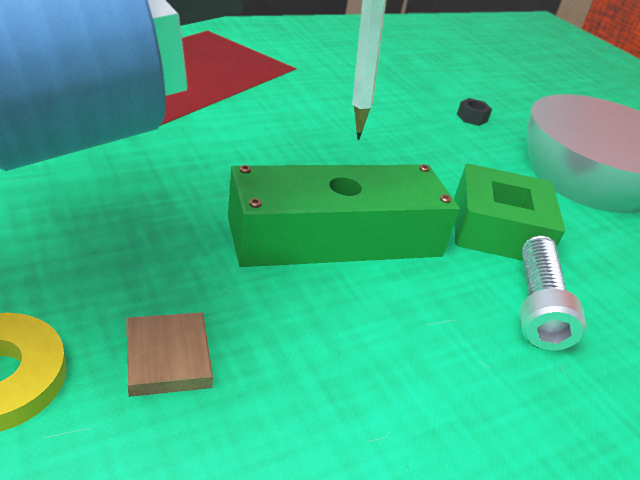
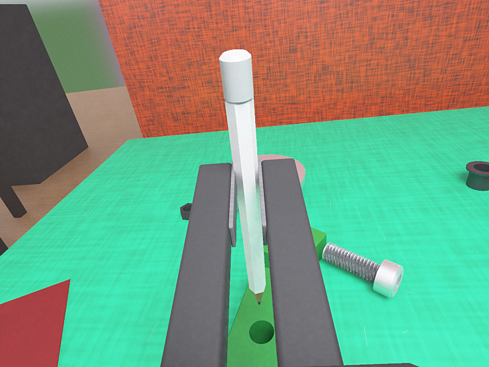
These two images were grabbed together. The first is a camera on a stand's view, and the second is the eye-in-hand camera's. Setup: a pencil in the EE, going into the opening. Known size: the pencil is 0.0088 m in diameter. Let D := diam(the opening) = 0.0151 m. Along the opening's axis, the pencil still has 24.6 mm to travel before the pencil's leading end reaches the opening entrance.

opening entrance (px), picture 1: (345, 186)
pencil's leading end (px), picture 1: (358, 139)
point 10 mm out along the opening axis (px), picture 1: (349, 167)
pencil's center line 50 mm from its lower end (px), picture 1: (371, 26)
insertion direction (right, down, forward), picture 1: [-0.15, 0.77, 0.63]
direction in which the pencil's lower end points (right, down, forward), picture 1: [-0.05, 0.69, 0.72]
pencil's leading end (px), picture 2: (259, 304)
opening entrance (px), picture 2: (261, 331)
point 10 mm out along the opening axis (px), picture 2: (259, 321)
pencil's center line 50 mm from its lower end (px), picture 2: (253, 246)
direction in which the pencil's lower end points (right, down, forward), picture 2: [0.08, 0.77, 0.63]
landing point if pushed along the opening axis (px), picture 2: (263, 330)
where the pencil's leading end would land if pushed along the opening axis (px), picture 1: (348, 187)

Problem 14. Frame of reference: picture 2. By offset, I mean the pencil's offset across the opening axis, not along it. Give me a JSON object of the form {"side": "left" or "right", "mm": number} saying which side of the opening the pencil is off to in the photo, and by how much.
{"side": "right", "mm": 1}

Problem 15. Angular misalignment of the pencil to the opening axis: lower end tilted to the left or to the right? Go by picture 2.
left

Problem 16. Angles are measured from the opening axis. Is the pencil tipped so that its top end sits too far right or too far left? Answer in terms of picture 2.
right

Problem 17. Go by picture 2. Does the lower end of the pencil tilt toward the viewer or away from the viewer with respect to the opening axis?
away

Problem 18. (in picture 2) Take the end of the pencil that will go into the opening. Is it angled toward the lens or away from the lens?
Away from the lens
